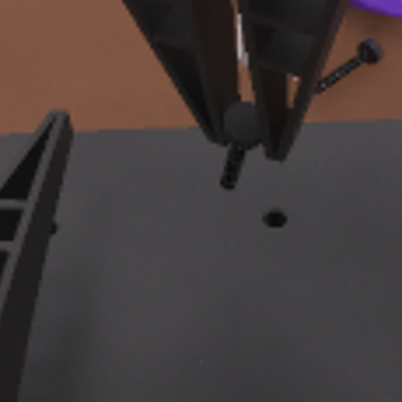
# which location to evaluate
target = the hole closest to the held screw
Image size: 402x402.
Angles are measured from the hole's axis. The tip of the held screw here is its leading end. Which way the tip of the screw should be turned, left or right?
It should be turned to the right.

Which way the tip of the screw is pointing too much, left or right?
It points too much to the left.

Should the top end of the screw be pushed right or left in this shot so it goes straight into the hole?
Left.

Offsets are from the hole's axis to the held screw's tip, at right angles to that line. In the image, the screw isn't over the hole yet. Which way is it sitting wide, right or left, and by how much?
Left, 8.9 mm

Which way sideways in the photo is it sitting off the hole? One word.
left

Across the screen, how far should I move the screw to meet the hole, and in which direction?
8.9 mm to the right

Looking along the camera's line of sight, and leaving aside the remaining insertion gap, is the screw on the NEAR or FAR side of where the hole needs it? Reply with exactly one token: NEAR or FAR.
NEAR

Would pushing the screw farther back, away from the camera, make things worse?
No

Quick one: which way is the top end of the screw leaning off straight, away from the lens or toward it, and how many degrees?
Toward the lens, 18°

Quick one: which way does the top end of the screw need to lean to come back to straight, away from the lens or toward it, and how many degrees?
Away from the lens, 18°
